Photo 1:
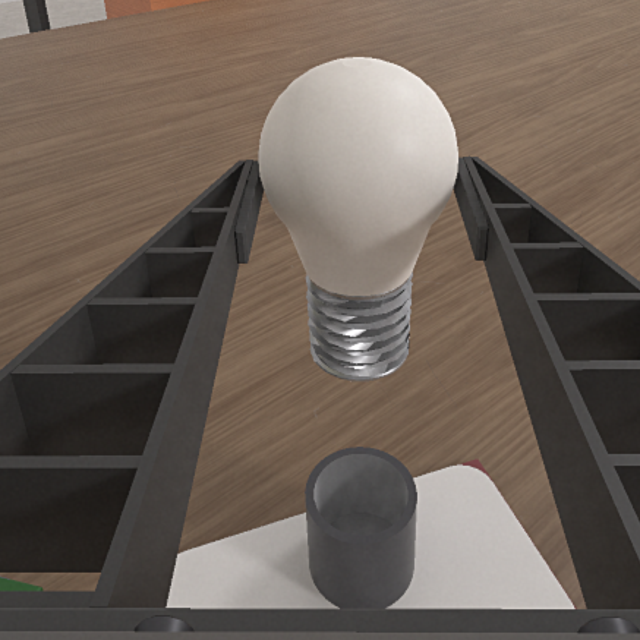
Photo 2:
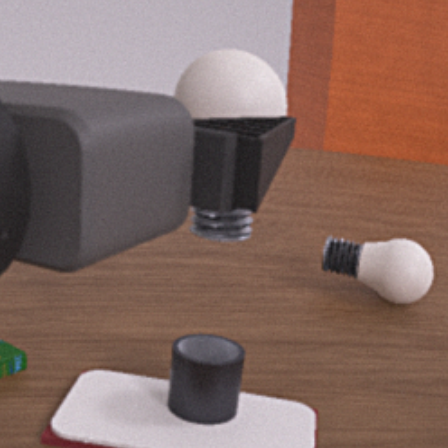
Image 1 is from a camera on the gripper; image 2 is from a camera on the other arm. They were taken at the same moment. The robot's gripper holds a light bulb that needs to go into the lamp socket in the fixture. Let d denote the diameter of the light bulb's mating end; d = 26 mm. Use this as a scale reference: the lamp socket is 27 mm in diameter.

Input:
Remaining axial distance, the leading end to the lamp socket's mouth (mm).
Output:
52 mm
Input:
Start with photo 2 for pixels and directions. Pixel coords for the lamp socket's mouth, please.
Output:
(208, 348)
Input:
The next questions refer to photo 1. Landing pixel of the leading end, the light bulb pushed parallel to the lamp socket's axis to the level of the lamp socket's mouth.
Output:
(360, 491)
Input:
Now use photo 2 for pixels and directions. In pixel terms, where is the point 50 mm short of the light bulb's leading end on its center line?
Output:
(229, 114)
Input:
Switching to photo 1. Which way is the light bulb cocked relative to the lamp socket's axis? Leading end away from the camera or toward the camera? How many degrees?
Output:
0°
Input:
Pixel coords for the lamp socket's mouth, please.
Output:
(360, 492)
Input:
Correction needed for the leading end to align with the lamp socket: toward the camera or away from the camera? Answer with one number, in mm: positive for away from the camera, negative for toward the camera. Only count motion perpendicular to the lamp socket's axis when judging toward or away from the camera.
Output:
0
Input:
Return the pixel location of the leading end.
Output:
(359, 348)
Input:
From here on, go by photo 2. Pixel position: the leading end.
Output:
(220, 233)
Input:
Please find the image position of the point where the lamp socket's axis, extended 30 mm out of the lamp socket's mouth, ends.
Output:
(215, 284)
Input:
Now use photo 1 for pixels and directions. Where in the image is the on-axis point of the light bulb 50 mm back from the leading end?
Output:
(357, 173)
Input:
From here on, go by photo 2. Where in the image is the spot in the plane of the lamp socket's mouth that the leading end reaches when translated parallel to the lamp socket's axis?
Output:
(209, 348)
